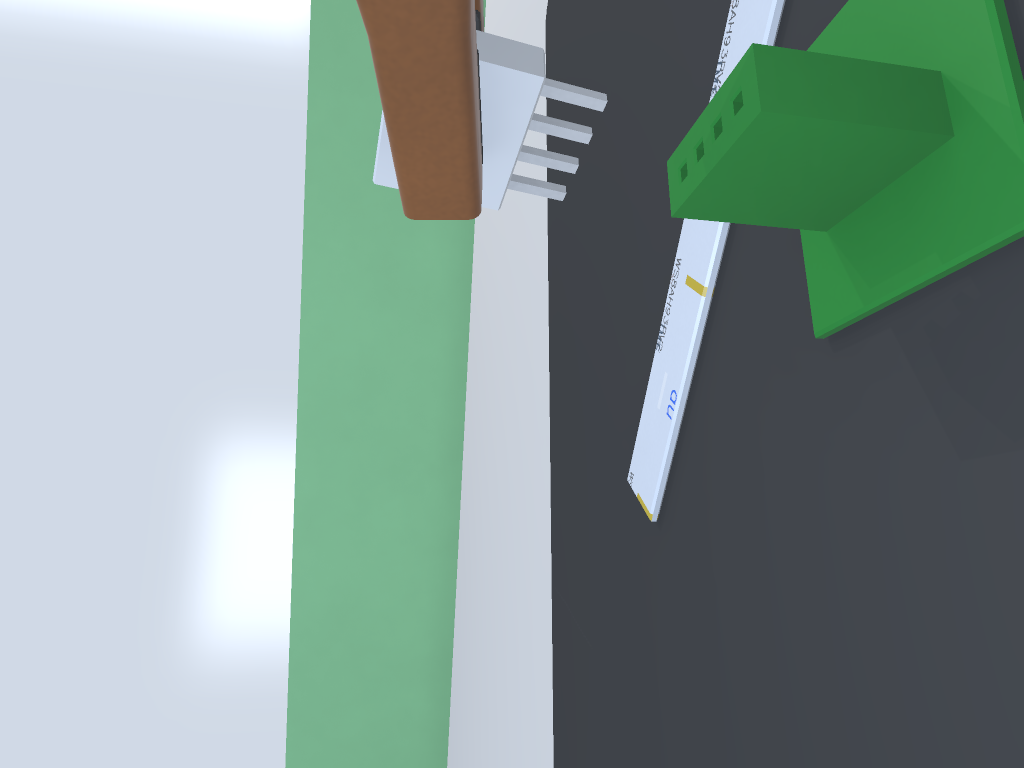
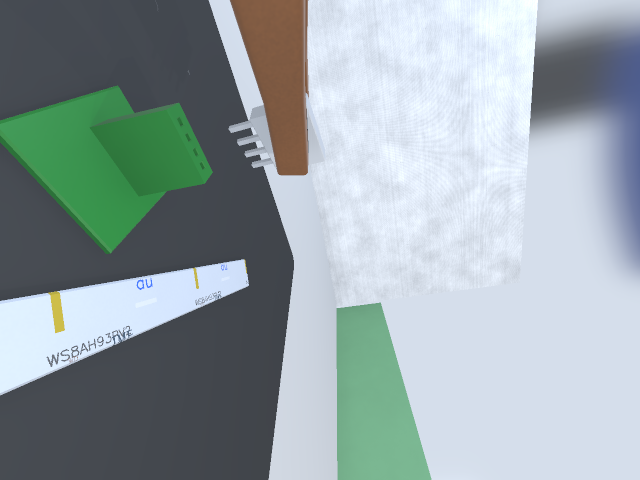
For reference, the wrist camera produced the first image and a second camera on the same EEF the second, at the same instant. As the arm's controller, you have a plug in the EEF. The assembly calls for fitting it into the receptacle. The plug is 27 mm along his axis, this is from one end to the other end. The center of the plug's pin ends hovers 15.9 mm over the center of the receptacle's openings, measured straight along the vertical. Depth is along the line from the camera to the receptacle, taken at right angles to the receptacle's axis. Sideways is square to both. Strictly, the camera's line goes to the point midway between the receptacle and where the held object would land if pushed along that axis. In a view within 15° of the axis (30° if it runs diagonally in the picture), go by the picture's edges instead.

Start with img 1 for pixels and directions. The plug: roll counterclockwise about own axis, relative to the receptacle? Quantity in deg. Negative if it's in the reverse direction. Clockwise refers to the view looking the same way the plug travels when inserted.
+17
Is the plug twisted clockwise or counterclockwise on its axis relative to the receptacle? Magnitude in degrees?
17° counterclockwise
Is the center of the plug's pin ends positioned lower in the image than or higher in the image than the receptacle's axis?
Lower
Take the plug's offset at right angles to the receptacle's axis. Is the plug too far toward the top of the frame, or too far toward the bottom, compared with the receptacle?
Too far toward the bottom
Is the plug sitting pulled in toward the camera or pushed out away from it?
Pushed out away from the camera, 3 mm.
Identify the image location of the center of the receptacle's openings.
(707, 140)
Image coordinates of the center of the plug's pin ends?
(583, 151)
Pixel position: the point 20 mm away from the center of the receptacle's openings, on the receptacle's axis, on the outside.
(562, 123)
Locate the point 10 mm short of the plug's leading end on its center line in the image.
(512, 134)
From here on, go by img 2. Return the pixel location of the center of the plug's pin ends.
(242, 148)
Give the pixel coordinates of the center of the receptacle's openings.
(192, 144)
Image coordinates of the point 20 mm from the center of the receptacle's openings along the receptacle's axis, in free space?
(248, 132)
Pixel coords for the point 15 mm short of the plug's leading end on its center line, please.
(282, 138)
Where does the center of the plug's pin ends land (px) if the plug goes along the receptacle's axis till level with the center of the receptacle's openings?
(199, 157)
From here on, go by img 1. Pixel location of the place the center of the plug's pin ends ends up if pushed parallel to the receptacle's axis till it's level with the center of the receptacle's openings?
(691, 163)
